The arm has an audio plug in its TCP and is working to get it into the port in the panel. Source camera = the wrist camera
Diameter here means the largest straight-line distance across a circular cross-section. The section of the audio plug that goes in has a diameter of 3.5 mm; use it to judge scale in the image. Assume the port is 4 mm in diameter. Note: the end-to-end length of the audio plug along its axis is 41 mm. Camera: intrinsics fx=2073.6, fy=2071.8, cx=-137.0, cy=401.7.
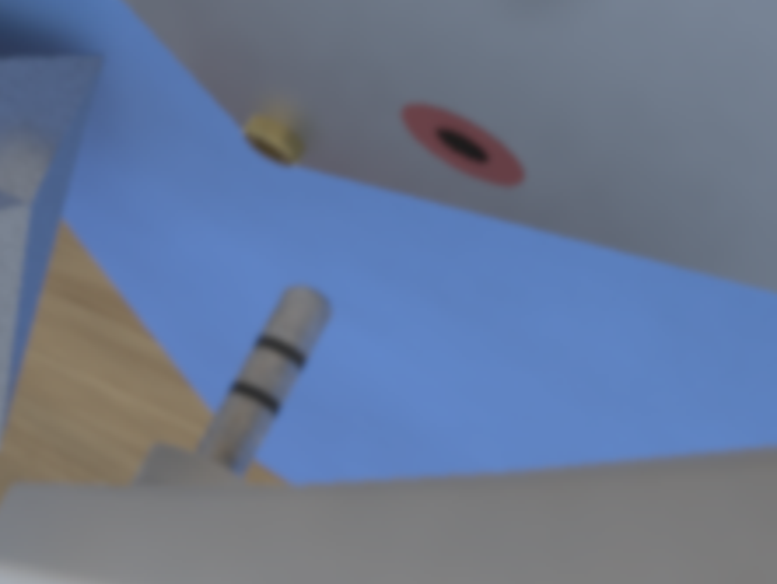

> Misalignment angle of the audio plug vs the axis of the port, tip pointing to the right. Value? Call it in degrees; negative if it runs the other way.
-4

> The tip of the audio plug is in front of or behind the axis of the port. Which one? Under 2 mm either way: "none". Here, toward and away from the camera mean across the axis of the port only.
Behind
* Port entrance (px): [462, 144]
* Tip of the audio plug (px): [312, 294]
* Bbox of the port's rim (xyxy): [434, 126, 489, 163]
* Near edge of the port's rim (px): [468, 135]
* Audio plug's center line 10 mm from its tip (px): [240, 424]
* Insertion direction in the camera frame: [0.56, -0.82, 0.09]
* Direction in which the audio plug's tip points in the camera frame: [0.50, -0.85, 0.18]
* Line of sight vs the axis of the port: 70°
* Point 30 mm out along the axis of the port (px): [205, 532]
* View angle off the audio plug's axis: 71°
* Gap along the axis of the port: 1.27 cm
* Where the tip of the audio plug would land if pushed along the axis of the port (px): [418, 135]
